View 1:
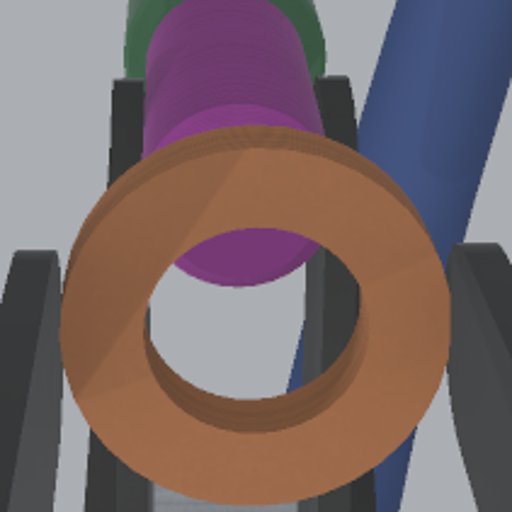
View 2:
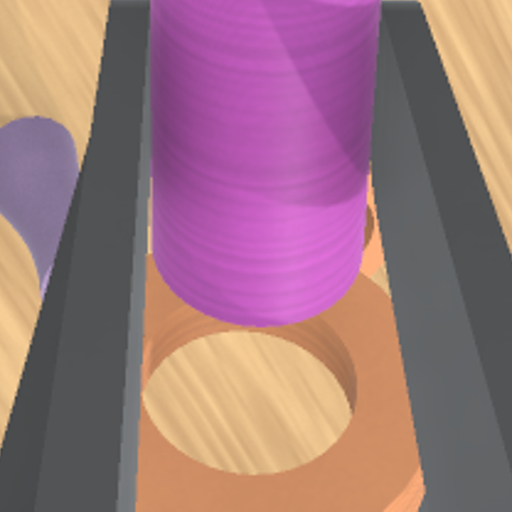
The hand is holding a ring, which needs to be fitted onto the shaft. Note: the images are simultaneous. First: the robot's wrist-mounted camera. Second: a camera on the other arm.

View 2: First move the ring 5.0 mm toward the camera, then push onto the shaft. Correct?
No. That move goes the wrong way. Shift the ring 5.0 mm away from the camera. Then push it straight on.
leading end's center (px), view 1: (252, 301)
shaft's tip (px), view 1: (239, 205)
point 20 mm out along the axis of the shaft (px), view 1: (250, 305)
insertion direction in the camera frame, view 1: [-0.01, -0.21, 0.98]
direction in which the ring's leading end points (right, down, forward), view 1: [-0.03, -0.22, 0.98]
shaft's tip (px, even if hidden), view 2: (256, 256)
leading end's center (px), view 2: (248, 376)
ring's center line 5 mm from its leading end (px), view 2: (245, 414)
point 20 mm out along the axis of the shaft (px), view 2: (251, 406)
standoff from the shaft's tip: 9.8 mm
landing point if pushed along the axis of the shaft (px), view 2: (250, 299)
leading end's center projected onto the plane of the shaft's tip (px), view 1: (246, 252)
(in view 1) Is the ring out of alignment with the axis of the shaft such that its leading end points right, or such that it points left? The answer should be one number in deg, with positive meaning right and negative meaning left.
-1
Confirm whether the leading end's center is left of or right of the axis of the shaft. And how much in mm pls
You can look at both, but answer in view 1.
0.2 mm right
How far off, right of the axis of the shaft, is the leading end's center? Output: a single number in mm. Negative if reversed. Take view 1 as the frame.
0.2
